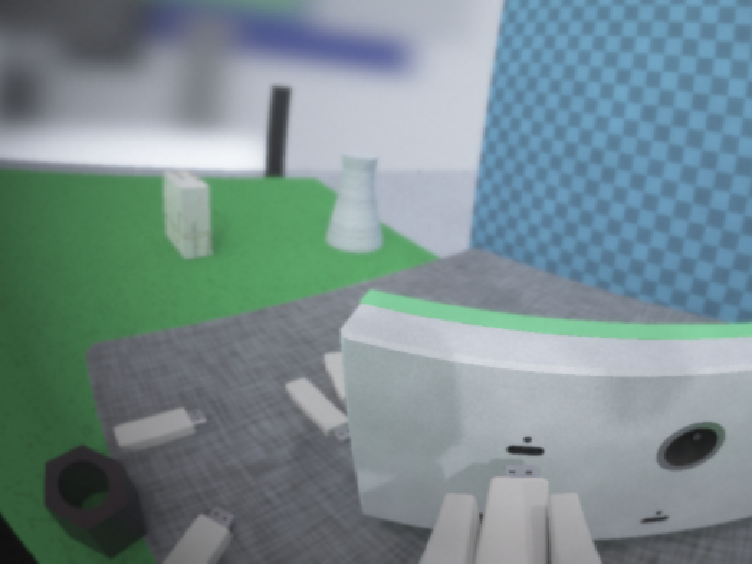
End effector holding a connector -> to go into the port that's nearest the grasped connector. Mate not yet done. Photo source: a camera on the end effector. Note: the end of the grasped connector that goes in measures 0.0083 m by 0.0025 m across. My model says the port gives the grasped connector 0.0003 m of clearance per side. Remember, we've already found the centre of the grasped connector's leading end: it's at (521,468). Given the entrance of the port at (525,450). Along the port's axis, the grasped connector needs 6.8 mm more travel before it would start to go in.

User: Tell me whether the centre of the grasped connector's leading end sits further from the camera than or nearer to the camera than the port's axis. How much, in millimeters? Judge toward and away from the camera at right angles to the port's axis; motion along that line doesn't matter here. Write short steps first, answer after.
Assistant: Tip at (521,468), port at (525,450)
Gap along the axis ≈ 6.8 mm
Pushed straight in, it lands at (521,448)
Its miss has a component of 2.0 px nearer to the camera
Scale that way ≈ 2.57 px/mm
Offset = 2.0 / 2.57 = 0.8 mm
=> nearer, 0.8 mm
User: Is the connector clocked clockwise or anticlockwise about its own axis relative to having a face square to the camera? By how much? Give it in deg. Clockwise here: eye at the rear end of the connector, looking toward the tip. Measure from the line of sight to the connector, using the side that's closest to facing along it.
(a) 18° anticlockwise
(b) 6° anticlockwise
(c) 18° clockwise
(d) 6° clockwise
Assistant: b
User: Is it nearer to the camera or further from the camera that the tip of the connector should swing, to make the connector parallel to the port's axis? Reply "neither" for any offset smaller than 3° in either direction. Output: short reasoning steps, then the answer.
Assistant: If it were straight, the connector would be seen about 50° from end-on
It's seen about 38° from end-on
Its rear end leans 50 - 38 = 12° nearer to the camera, so its tip points further from the camera
=> nearer
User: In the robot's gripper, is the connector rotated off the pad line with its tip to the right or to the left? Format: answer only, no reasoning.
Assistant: right
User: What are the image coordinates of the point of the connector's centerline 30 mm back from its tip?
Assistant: (511,560)
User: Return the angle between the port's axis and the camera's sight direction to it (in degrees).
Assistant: 47°
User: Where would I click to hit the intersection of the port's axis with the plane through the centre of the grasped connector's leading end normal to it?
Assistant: (526,470)
